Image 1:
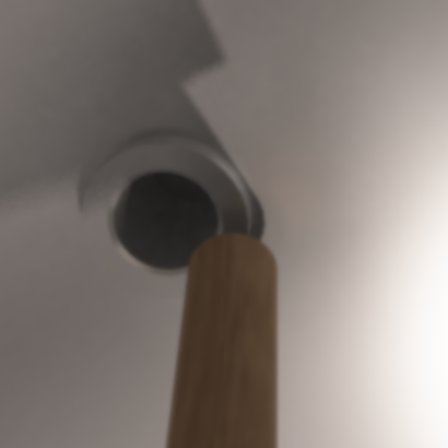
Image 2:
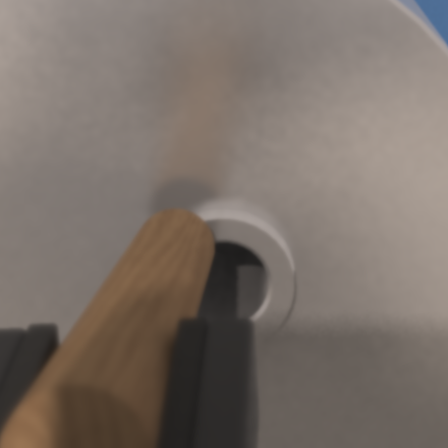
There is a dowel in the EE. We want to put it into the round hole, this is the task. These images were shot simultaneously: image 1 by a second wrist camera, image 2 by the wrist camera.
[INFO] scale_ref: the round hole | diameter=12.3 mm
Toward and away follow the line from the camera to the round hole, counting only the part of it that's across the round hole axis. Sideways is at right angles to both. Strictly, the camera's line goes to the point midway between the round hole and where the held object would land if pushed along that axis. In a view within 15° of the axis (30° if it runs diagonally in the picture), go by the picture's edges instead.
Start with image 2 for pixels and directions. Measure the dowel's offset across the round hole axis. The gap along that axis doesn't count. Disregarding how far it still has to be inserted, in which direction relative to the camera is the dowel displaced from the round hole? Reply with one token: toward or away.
toward

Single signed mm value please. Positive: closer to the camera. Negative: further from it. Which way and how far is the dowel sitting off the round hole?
5.8

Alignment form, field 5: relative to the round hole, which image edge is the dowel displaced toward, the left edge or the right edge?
Left edge

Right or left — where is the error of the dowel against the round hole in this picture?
Left

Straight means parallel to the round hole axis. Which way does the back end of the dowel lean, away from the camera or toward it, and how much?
Toward the camera, 10.0 degrees.

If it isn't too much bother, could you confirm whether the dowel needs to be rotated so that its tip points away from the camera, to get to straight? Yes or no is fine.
No

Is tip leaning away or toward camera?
away
